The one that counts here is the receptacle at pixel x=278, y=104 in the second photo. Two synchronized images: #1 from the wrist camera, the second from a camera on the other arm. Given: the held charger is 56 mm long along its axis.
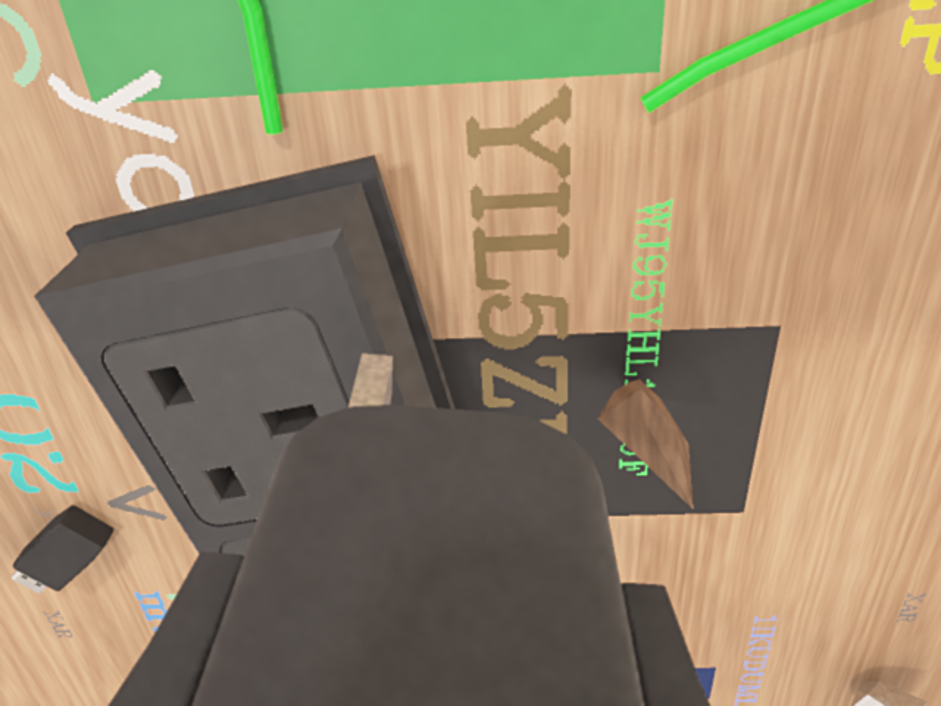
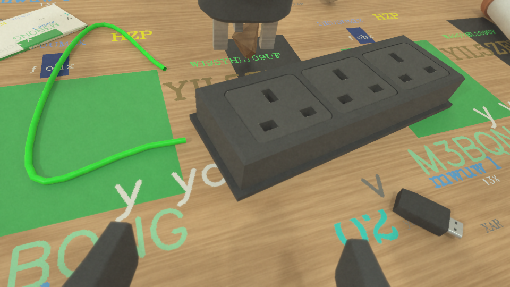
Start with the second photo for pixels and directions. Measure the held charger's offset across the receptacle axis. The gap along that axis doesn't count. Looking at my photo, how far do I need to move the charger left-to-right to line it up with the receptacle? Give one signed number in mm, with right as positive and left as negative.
+23 mm

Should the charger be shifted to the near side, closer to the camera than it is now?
Yes

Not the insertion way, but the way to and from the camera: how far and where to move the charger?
27 mm closer to the camera

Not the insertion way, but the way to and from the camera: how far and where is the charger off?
27 mm too far from the camera

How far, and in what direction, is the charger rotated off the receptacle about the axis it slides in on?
18 degrees clockwise

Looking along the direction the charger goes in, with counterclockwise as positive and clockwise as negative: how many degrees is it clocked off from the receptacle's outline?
-18°

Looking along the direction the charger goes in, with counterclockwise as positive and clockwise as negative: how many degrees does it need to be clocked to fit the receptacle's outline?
18°
